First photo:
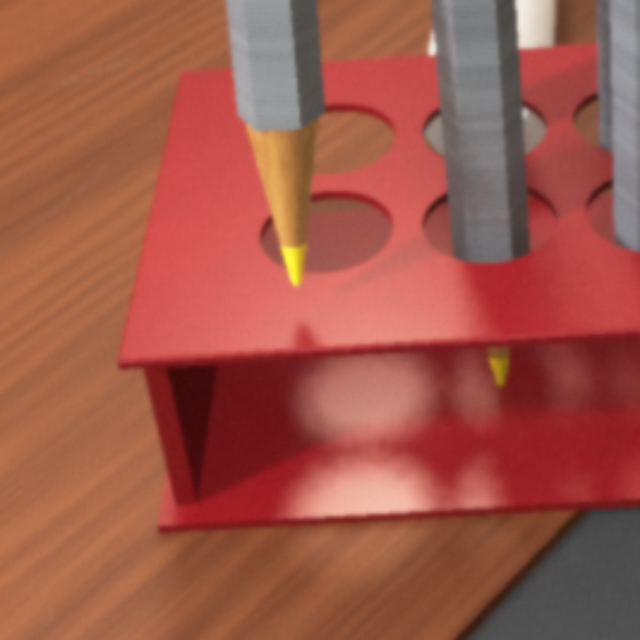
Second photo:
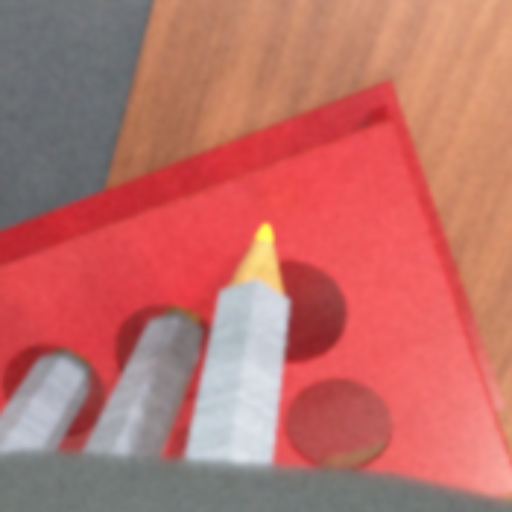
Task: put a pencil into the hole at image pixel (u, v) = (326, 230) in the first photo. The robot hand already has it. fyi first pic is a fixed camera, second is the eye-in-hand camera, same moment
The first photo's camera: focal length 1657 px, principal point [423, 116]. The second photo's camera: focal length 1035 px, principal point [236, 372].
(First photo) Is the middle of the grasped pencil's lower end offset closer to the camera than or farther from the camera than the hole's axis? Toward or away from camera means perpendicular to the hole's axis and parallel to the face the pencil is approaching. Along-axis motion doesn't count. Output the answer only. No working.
closer
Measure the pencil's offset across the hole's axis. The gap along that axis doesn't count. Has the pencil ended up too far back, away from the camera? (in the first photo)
No
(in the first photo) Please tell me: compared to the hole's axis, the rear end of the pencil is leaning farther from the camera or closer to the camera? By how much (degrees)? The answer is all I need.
8.8° farther
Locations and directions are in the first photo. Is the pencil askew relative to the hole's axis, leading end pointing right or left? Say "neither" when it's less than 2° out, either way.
left
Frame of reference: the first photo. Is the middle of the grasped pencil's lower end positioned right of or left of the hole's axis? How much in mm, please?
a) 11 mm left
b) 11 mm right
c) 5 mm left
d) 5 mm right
c
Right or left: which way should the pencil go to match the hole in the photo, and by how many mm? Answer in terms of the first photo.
Right, 5 mm
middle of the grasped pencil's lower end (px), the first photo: [297, 282]
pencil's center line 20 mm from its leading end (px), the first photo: [284, 139]
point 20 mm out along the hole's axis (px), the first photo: [309, 108]
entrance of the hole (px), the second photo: [290, 313]
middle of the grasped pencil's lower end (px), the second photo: [265, 228]
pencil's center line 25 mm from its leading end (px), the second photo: [251, 318]
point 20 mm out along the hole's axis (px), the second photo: [278, 367]
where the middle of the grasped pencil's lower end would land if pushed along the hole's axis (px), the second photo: [268, 220]
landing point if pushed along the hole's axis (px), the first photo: [301, 308]
